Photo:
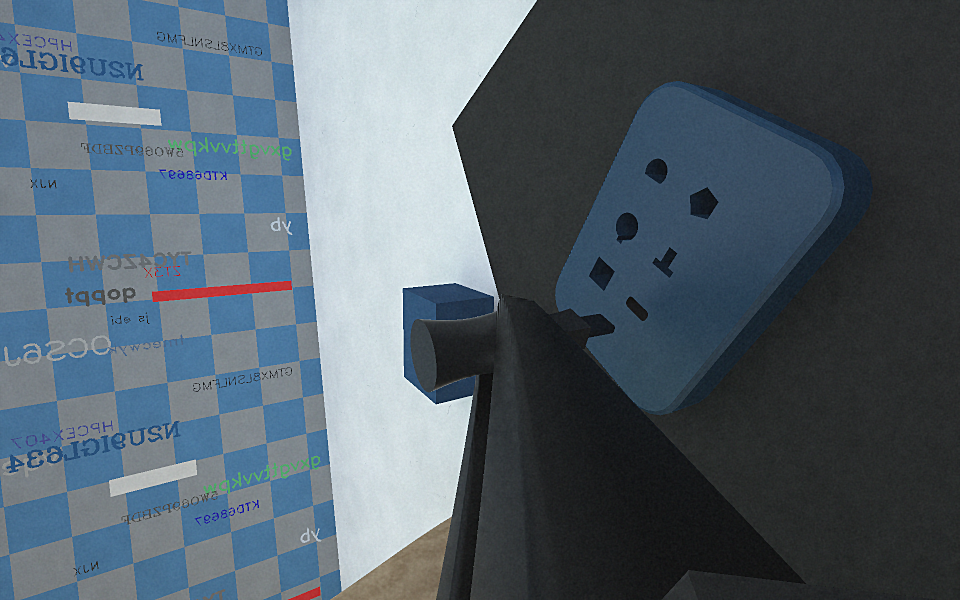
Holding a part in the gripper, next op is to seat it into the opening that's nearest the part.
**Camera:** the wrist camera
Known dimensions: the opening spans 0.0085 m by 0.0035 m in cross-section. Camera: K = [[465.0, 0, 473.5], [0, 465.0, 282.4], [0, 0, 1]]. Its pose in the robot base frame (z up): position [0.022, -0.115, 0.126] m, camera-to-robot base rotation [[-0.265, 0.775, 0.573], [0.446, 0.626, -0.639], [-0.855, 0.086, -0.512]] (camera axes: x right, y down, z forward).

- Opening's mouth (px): x=636, y=308
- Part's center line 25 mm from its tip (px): x=534, y=335
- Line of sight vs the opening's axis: 41°
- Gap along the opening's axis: 10 mm
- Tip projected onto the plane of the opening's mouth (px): x=630, y=318
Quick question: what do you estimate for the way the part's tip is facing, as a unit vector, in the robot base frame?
[-0.07, 0.06, -1.00]
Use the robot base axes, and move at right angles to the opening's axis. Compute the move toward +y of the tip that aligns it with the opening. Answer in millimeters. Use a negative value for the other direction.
0
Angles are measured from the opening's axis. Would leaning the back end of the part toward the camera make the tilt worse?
No
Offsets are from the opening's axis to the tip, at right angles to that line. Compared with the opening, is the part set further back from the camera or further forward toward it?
Further back
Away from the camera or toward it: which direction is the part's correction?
Toward the camera.
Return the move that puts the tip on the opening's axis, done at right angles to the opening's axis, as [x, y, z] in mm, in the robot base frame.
[-4.1, 0.0, 0.0]
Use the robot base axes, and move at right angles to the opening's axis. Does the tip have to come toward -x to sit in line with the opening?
Yes
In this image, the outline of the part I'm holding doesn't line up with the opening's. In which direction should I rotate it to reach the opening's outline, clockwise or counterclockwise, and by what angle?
Clockwise, 10°.
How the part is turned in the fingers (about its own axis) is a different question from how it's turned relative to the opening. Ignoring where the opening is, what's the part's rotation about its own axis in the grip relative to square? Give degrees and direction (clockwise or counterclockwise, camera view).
5° counterclockwise
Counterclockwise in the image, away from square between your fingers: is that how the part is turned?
Yes
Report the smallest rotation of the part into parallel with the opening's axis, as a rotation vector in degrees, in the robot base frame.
[-4, -4, 0]
